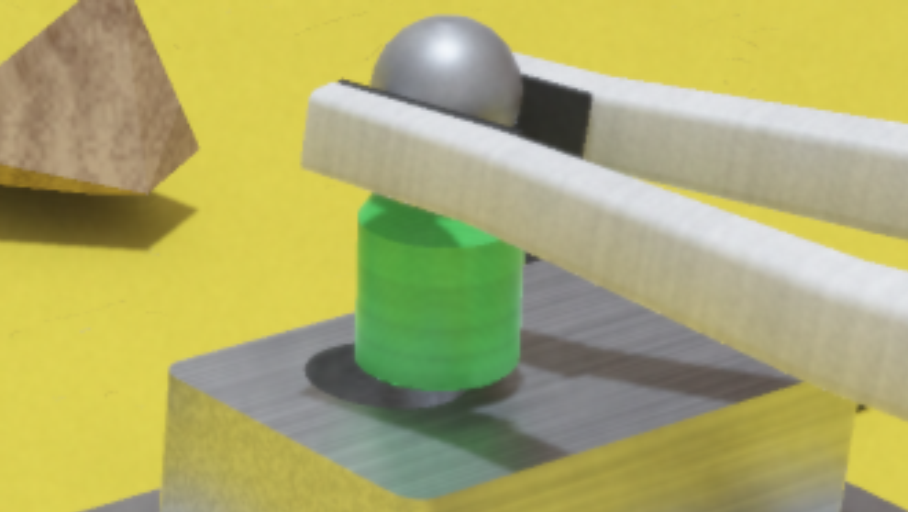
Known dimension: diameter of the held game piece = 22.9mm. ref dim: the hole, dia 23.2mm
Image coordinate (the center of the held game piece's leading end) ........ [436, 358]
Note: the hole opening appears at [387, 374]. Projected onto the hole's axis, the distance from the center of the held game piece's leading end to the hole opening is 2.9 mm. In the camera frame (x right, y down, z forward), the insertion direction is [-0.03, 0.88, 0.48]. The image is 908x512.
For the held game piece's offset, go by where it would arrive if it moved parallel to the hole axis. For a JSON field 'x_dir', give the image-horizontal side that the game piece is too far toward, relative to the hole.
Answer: right
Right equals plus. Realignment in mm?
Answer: -7 mm
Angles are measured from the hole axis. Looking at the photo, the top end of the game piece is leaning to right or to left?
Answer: left
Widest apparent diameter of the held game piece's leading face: 157 px
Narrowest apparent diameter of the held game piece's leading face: 64 px
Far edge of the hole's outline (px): [390, 342]
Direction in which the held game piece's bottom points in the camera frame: [0.03, 0.87, 0.49]
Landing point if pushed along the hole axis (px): [434, 377]
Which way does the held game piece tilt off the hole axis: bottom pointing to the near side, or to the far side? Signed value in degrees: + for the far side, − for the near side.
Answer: 1
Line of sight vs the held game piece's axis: 66°
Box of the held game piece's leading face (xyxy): [358, 326, 515, 391]
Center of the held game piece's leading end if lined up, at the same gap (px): [388, 355]
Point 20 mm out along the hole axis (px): [399, 241]
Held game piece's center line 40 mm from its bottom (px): [445, 86]
